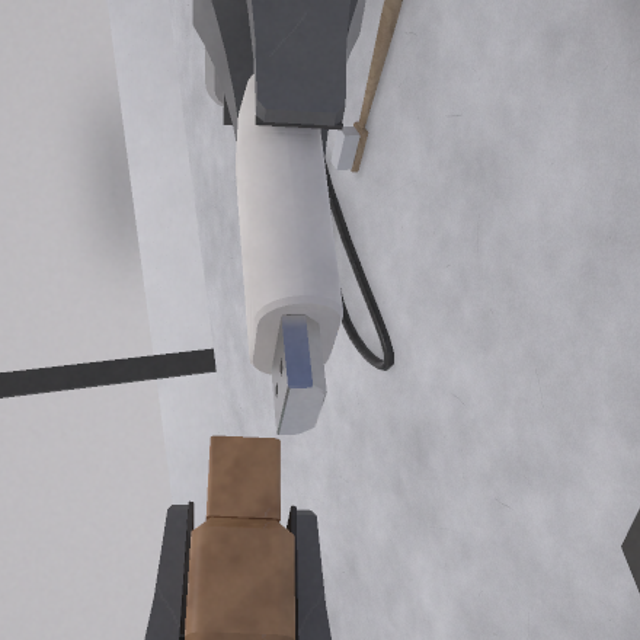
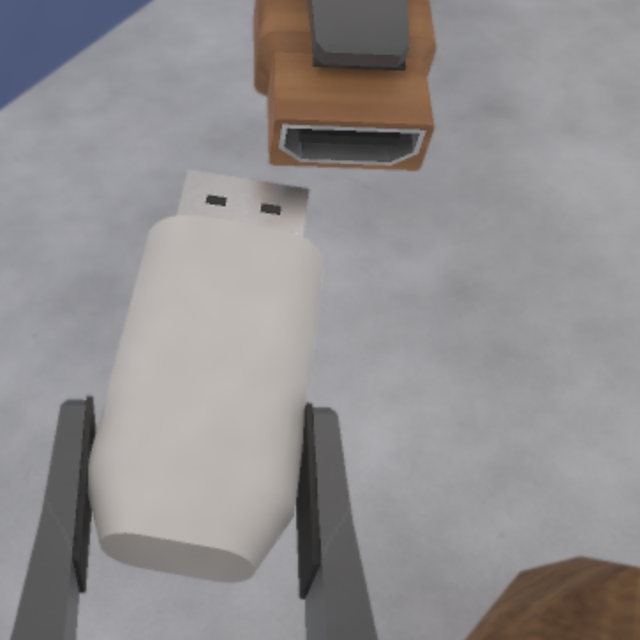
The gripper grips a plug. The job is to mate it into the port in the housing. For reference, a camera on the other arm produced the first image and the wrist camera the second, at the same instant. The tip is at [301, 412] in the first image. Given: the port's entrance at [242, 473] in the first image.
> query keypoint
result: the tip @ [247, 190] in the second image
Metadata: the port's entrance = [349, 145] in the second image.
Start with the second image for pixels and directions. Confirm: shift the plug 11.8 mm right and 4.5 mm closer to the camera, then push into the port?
Not yet. Tilt the plug's tail end 8 degrees right and 7 degrees farther from the camera, pivoting on its tip. Then make that move, and slide it straight in.

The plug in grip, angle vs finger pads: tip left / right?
Right
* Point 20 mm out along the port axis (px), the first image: [245, 342]
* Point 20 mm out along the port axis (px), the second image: [362, 298]
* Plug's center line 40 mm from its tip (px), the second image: [186, 506]
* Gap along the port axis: 2.2 mm
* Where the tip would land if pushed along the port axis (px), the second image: [246, 176]
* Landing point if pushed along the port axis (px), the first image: [301, 429]
